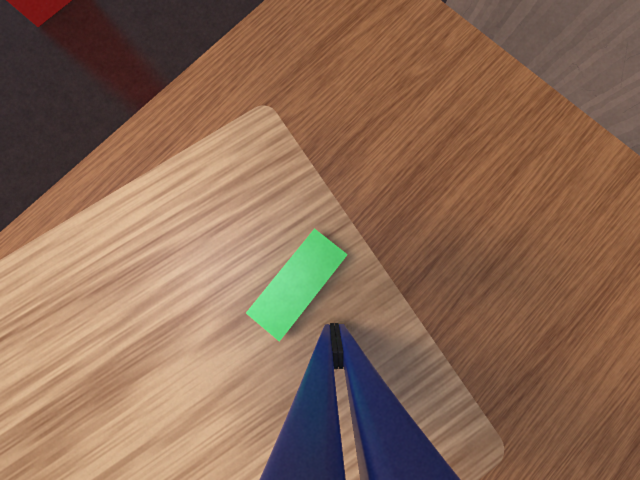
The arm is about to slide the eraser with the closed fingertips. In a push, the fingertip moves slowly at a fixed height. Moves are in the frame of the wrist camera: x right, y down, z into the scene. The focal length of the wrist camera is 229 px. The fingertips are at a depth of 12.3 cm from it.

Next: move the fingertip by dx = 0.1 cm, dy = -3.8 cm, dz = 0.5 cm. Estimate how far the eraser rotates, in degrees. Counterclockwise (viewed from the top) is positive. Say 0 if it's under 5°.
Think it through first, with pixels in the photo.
The push goes from [334, 330] to [336, 258].
In the photo, it goes mostly up.
The center of mass is at [298, 282].
The push's line passes right of the center of mass.
Pushing up, right of the center of mass, turns it counterclockwise.
Answer: 15
